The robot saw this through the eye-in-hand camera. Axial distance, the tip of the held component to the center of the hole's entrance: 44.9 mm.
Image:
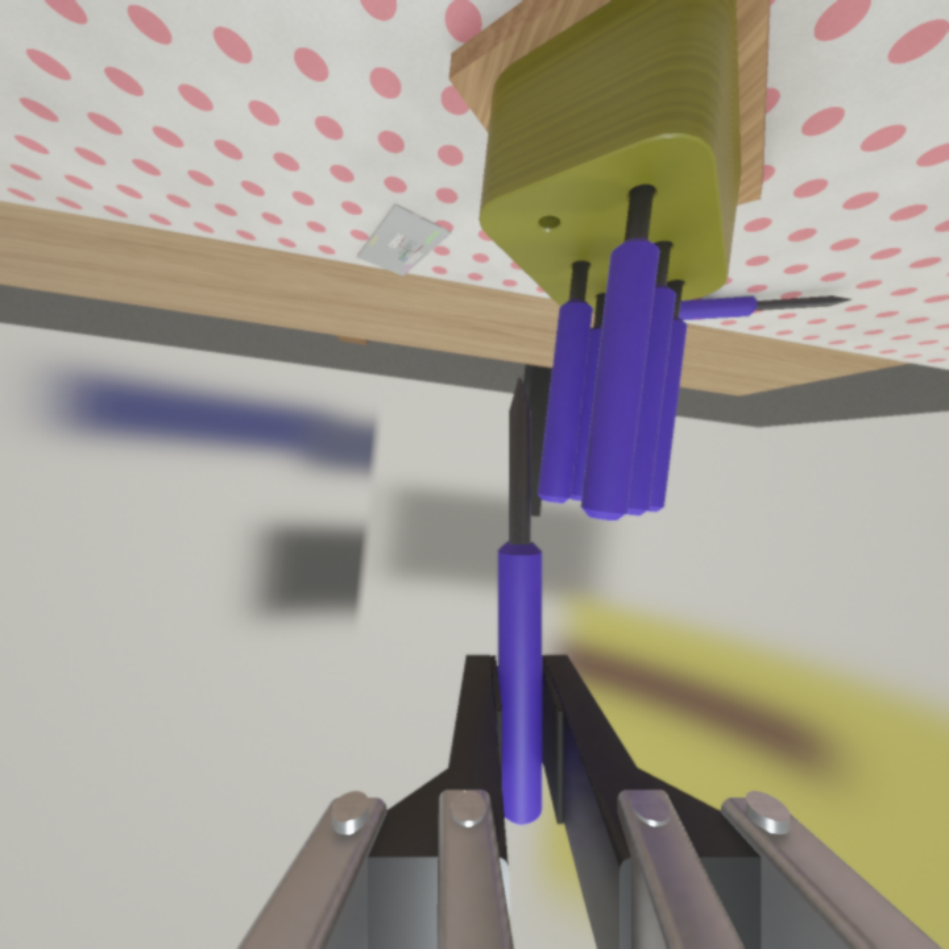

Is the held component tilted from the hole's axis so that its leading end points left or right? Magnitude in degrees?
Left, 6 degrees
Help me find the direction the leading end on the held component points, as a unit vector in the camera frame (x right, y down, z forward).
[0.00, -1.00, 0.00]
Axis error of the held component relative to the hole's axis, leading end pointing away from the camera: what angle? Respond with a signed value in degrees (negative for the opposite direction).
1
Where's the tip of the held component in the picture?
[519, 378]
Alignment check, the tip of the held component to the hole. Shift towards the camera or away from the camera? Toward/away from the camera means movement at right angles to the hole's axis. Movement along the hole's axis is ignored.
Away
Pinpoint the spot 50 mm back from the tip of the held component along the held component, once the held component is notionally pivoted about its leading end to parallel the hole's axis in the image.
[496, 584]
